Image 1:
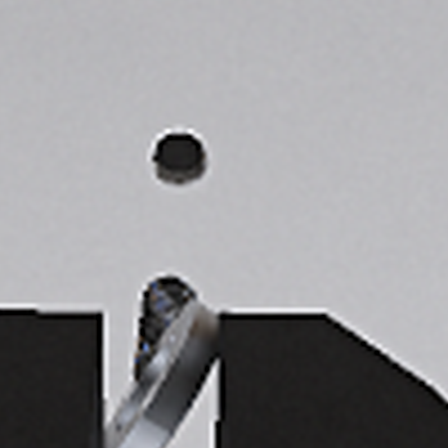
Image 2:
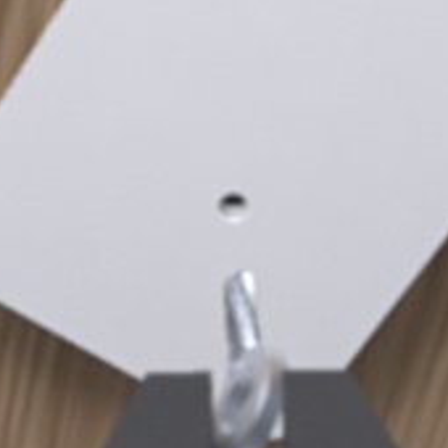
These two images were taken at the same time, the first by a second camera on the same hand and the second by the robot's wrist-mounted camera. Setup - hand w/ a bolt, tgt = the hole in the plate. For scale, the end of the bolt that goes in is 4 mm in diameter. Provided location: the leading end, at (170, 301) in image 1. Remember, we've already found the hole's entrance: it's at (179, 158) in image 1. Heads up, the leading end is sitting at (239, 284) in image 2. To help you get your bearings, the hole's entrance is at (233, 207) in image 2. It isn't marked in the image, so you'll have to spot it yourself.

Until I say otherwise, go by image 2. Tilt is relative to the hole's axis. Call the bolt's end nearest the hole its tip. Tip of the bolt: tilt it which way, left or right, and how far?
2° to the right

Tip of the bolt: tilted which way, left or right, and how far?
2° to the left

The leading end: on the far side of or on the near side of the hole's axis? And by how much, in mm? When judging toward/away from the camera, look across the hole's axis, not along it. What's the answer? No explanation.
4 mm to the near side

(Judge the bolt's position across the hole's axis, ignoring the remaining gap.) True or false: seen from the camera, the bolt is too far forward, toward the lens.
True

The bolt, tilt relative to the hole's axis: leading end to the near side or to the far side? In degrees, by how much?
0 degrees
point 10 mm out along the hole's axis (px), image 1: (179, 186)
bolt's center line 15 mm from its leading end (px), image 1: (164, 363)
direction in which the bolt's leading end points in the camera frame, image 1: [-0.02, -0.36, 0.93]
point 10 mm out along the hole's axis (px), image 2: (233, 243)
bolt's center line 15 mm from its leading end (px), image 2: (244, 362)
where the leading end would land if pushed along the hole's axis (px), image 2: (237, 181)
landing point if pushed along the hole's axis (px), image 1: (169, 210)

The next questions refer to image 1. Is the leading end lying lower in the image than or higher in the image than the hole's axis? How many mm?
4 mm lower

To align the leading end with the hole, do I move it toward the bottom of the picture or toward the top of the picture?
up
